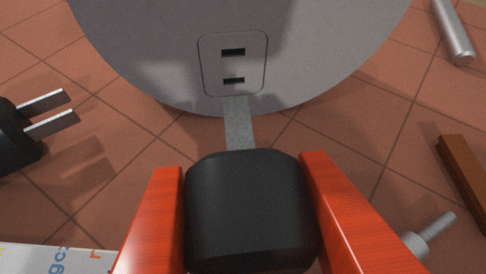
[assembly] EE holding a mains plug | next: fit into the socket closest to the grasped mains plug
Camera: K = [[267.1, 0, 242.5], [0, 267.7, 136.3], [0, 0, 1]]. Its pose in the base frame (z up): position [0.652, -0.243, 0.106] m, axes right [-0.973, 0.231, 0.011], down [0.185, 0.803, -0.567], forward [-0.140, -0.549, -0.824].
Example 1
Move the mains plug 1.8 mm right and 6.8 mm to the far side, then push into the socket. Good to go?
Yes. It's already straight, so go ahead.
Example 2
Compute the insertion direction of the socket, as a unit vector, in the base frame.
[-0.10, -0.99, 0.00]
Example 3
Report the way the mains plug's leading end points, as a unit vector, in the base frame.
[-0.12, -0.99, 0.03]
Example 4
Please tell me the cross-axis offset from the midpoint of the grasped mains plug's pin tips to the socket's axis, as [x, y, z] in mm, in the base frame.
[-2.4, 0.2, -6.6]
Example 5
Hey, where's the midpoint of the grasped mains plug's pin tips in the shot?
[234, 112]
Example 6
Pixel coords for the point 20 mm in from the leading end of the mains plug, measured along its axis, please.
[242, 179]
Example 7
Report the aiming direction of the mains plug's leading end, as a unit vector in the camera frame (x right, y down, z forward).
[-0.11, -0.83, 0.54]
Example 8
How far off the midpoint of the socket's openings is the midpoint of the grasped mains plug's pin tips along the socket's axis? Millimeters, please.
25.7 mm
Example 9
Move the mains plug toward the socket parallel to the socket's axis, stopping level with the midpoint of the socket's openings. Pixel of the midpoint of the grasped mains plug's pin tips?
[226, 52]
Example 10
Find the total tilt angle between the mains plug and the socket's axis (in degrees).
1.9
